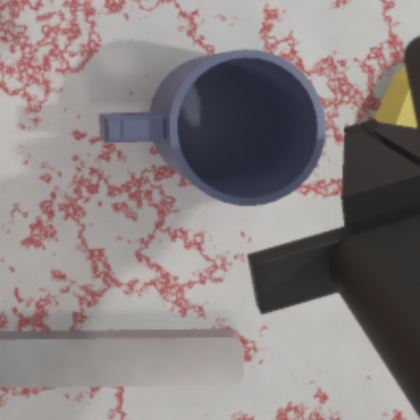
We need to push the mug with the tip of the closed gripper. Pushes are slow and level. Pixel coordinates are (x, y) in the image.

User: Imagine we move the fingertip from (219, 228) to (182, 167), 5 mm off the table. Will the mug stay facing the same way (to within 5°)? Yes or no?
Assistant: No
